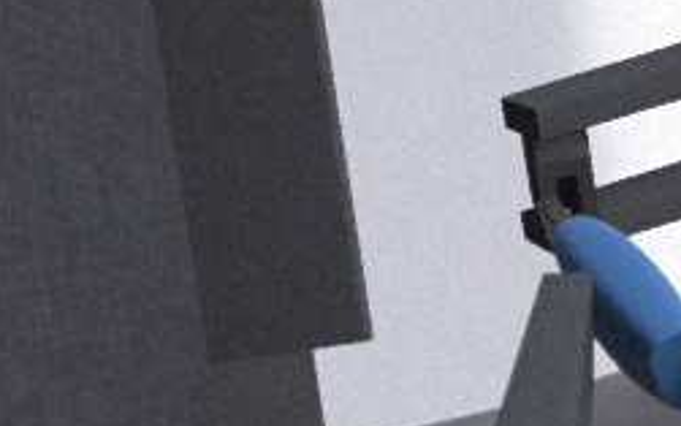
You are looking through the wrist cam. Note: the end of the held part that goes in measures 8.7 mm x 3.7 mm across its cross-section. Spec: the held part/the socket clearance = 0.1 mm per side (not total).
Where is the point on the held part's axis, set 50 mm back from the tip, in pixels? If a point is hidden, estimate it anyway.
(630, 308)
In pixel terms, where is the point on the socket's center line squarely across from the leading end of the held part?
(581, 238)
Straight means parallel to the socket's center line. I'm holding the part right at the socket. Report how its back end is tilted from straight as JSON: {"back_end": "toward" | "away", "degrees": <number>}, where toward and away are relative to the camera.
{"back_end": "toward", "degrees": 2}
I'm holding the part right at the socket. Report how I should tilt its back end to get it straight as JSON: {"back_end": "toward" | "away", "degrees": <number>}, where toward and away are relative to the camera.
{"back_end": "away", "degrees": 2}
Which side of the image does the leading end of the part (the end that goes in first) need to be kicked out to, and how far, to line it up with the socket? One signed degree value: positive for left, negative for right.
-9°
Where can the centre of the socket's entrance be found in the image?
(568, 198)
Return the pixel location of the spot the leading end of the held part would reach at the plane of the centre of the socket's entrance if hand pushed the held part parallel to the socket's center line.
(542, 180)
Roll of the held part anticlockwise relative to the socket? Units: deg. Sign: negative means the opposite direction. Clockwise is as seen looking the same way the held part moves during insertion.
12
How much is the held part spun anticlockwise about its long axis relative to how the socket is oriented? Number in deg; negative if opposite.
12
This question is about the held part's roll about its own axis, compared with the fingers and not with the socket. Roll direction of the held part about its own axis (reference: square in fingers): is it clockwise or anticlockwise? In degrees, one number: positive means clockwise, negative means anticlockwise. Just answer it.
-19
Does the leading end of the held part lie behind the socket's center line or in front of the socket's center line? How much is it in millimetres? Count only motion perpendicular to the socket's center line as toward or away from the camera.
in front, 5 mm
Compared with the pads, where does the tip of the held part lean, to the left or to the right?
left
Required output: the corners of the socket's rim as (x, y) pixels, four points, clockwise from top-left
(555, 179), (575, 176), (581, 217), (562, 220)
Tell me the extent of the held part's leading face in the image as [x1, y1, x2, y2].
[535, 194, 568, 242]
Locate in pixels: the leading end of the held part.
(552, 219)
